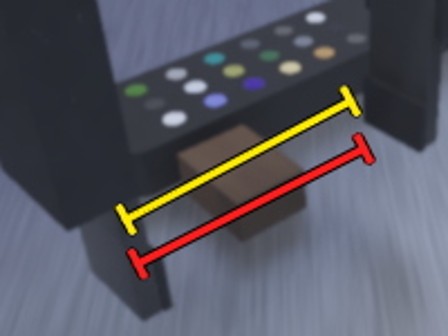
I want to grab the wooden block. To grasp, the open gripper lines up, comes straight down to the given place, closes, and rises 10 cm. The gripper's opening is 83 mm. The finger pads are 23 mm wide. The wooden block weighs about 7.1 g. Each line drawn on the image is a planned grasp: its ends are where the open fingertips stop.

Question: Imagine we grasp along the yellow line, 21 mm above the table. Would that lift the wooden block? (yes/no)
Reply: no
